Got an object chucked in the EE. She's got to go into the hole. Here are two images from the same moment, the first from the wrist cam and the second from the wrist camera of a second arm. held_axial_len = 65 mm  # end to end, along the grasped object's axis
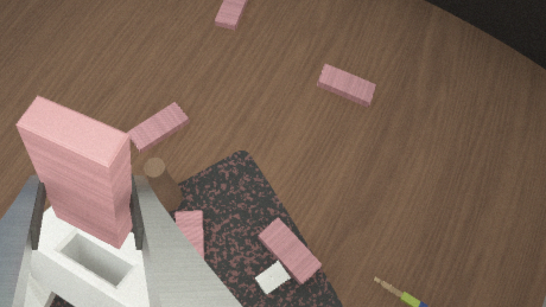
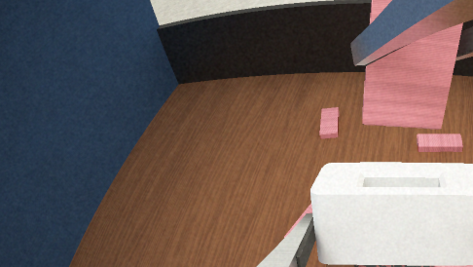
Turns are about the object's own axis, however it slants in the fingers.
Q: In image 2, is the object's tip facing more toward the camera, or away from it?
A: Away
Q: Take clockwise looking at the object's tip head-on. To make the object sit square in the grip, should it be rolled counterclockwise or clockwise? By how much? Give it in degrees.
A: 30° clockwise
